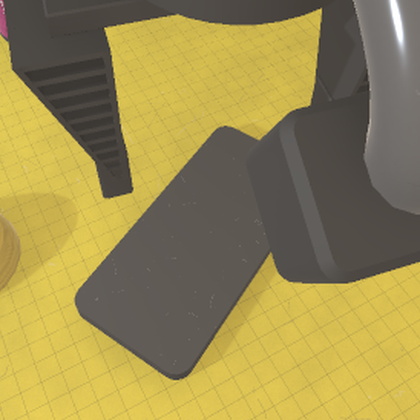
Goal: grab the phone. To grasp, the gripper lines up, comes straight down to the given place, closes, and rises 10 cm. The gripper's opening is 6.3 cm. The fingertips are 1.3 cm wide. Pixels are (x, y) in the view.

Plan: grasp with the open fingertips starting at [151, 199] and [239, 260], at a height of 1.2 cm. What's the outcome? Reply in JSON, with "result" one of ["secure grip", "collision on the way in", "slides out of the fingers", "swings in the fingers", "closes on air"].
{"result": "closes on air"}
